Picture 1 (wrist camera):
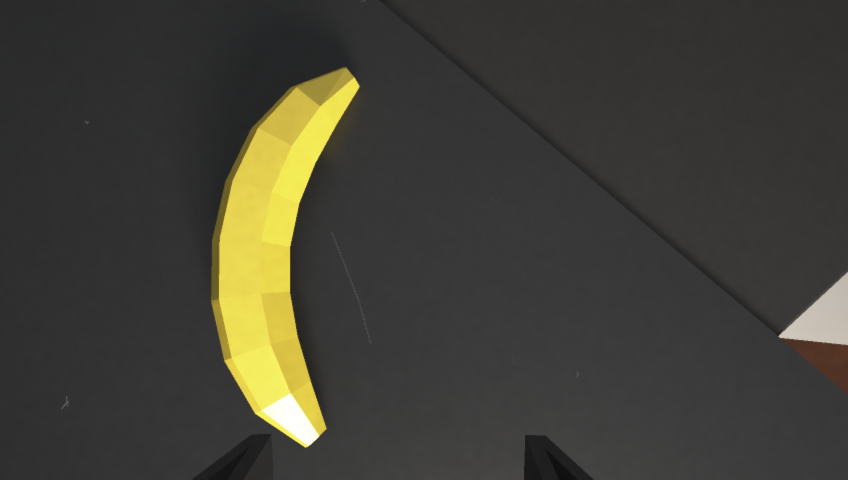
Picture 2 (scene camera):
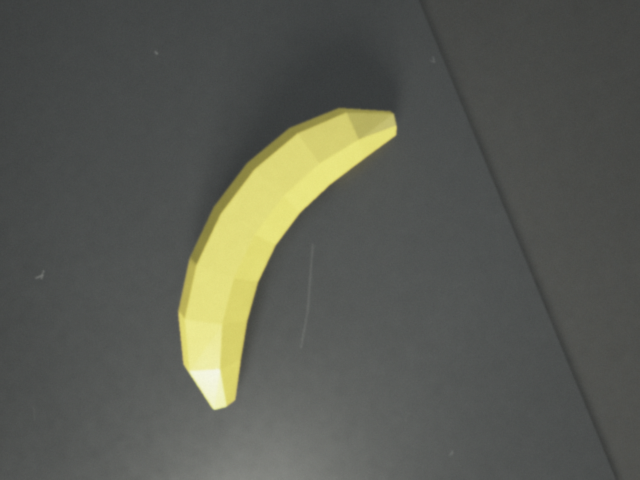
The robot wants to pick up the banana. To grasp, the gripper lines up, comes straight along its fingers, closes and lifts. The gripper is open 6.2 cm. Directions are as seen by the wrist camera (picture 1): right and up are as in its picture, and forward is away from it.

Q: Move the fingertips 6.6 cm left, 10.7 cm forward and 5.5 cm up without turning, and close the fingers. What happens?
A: It's held firmly, and lifts cleanly.
